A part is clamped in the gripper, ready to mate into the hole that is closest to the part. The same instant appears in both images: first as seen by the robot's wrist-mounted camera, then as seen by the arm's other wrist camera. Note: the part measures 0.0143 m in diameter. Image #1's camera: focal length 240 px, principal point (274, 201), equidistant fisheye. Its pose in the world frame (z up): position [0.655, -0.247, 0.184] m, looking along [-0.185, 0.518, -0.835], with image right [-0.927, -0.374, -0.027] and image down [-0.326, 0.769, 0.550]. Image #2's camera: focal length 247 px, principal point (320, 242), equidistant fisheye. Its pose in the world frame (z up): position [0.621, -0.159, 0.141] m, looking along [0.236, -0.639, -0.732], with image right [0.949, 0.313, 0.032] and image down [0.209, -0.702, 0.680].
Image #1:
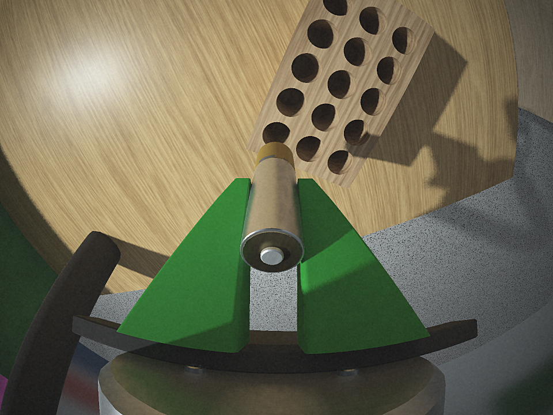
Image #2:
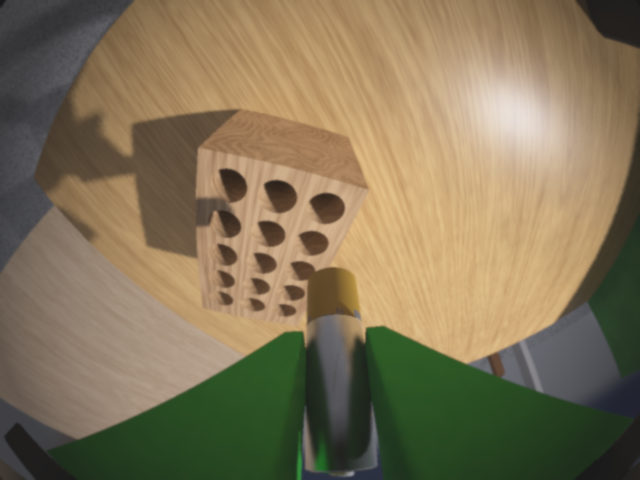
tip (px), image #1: (275, 158)
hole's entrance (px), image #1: (276, 135)
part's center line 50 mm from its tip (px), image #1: (272, 253)
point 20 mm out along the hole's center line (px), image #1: (275, 149)
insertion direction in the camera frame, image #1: [0.03, -0.55, 0.84]
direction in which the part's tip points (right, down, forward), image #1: [0.01, -0.56, 0.83]
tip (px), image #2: (331, 282)
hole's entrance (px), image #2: (325, 209)
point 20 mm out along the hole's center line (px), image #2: (328, 244)
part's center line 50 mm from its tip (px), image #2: (341, 469)
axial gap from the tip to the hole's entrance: 34.5 mm
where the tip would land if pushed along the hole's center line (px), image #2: (326, 212)
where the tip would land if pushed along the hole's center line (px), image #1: (276, 132)
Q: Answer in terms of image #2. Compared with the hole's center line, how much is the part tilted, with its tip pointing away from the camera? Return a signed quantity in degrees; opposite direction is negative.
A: 1
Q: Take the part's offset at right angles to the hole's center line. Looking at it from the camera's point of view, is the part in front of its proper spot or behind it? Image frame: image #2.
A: behind
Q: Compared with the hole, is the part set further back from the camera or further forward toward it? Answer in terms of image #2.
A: Further back
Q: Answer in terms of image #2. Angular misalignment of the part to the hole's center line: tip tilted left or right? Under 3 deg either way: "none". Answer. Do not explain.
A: none
